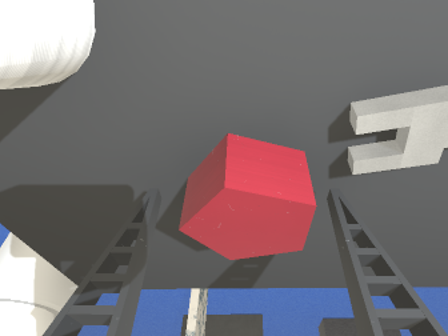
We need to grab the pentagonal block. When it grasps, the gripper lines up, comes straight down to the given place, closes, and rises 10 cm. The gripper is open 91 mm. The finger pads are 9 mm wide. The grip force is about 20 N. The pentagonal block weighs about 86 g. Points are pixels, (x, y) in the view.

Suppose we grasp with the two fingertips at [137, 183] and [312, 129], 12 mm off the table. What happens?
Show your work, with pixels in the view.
Way in: clear.
The fingers overlap it by 21 mm from their tips.
They only catch its edge, so the first finger pushes it aside.
Answer: A finger catches its edge, and pushes it aside.
